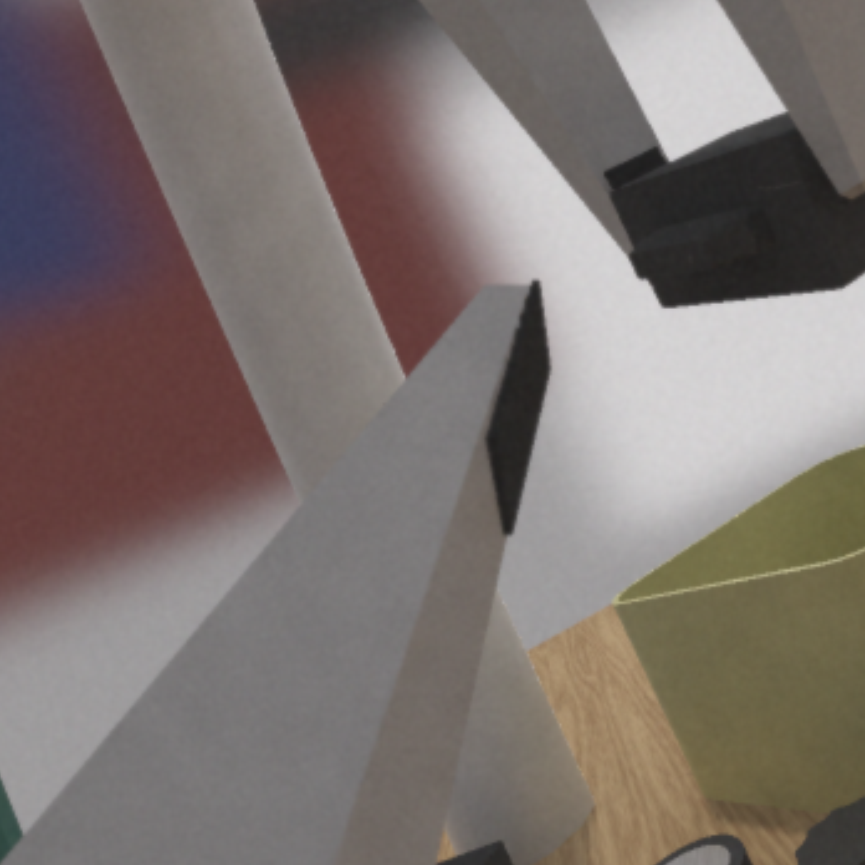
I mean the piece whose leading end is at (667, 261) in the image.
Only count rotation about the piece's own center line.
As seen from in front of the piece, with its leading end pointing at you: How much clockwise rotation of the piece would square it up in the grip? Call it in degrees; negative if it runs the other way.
-11
